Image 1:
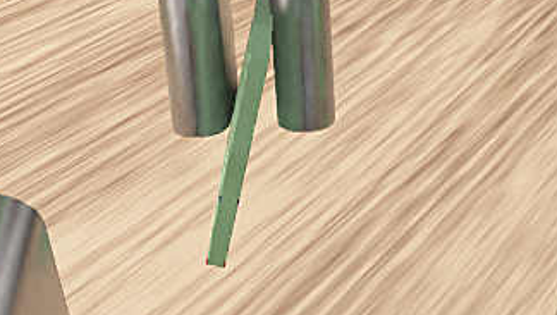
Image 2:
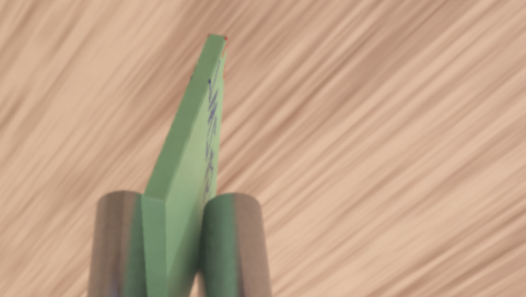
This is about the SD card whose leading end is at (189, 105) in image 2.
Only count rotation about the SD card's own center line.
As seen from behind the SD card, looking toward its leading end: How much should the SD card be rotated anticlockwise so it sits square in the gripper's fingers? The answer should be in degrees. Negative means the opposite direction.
-15.8
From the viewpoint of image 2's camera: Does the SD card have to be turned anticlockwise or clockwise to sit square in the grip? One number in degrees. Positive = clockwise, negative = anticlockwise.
-15.8
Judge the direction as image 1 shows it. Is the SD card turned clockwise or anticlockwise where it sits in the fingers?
Clockwise
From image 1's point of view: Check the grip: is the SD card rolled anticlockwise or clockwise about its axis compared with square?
Clockwise
